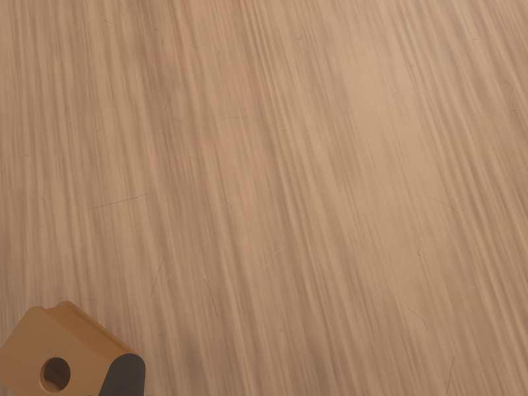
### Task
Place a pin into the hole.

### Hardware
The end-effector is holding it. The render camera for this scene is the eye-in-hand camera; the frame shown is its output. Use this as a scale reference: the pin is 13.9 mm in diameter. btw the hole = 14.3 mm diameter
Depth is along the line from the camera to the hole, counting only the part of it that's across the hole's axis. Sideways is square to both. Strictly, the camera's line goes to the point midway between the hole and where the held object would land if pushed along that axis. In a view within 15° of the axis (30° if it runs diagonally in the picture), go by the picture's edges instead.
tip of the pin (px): (127, 372)
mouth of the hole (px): (54, 375)
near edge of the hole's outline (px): (68, 367)
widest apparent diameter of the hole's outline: 36 px
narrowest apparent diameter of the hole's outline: 30 px
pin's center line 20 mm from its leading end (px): (122, 392)
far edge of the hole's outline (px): (40, 383)
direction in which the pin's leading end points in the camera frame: [-0.31, 0.16, 0.94]
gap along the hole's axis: 12 mm
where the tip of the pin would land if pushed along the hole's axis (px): (141, 362)
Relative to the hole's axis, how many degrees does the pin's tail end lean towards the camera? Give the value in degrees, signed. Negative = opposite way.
21.0
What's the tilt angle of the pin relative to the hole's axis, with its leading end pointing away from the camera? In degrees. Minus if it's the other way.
21.0
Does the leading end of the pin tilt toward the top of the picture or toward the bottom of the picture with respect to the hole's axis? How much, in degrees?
up, 11.7°
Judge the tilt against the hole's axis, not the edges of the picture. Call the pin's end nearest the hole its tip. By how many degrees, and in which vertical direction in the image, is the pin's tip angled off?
11.7° up
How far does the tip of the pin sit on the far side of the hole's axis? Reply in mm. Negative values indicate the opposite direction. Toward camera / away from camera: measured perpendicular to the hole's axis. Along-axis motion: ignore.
-38
